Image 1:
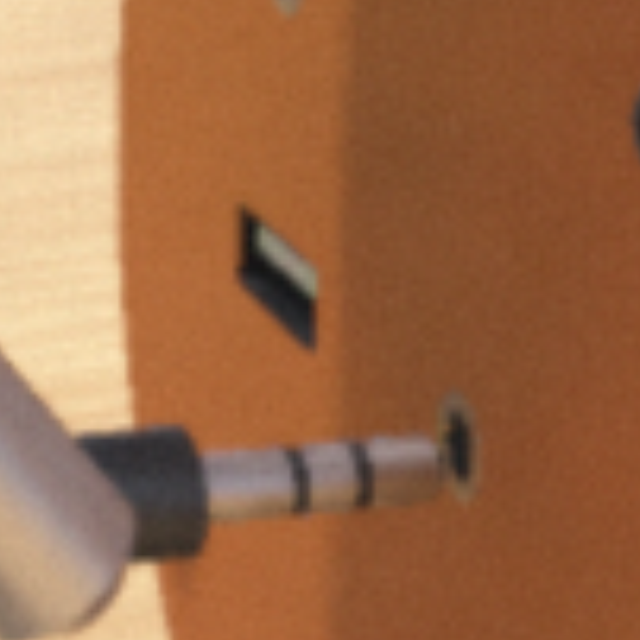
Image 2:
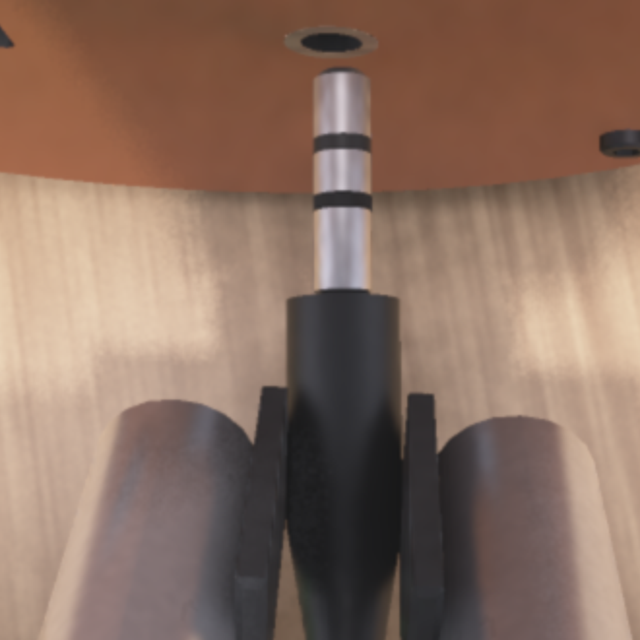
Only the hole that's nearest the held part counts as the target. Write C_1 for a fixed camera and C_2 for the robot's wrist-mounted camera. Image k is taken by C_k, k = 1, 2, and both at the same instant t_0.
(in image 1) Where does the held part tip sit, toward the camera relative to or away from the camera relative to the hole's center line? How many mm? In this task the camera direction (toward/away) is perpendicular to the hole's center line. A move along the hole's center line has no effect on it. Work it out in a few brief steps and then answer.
Image 1: tip at (435, 468), hole at (459, 446)
Image 2: tip at (341, 72), hole at (331, 42)
Let g be the gap along the axis, d the offset away from image 1's camera, and s the offset downward in image 1
s ≈ 1.0 mm
In image 1 it looks 1.4 mm out along the axis: 0.92 g + 0.39 d = 1.4
In image 2 it looks 0.7 mm across the axis (right is positive): -0.91 d + 0.41 s = 0.7
Solving: g = 1.7 mm, d = -0.3 mm
So: 0.3 mm toward

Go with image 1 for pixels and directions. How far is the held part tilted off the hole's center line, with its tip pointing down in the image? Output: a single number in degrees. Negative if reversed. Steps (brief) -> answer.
Tip at (435, 468)
10 mm back along its center line: (256, 484)
If it were straight, that would be at (253, 481)
The difference has a component of 3.5 px down in the image
At about 20.09 px/mm, that's 3.5 / 20.09 = 0.2 mm
Its tail end leans asin(0.2 / 10) = 1° that way, so its tip points up in the image
So: -1

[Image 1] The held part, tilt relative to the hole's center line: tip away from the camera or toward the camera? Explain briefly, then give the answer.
Tip at (435, 468)
10 mm back along its center line: (256, 484)
If it were straight, that would be at (253, 481)
The difference has a component of 2.3 px toward the camera
At about 6.7 px/mm, that's 2.3 / 6.7 = 0.3 mm
Its tail end leans asin(0.3 / 10) = 2° that way, so its tip points away from the camera
So: Away

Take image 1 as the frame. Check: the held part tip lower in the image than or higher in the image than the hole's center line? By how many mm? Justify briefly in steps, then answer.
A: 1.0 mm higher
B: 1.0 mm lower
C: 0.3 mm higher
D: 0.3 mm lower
Tip at (435, 468), hole at (459, 446)
Gap along the axis ≈ 1.6 mm
Pushed straight in, it lands at (464, 465)
Its miss has a component of 19.8 px down in the image
Scale that way ≈ 19.84 px/mm
Offset = 19.8 / 19.84 = 1.0 mm
So: B
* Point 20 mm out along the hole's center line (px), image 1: (95, 473)
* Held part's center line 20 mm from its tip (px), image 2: (343, 401)
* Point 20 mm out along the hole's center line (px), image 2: (320, 372)
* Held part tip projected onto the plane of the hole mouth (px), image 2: (342, 47)
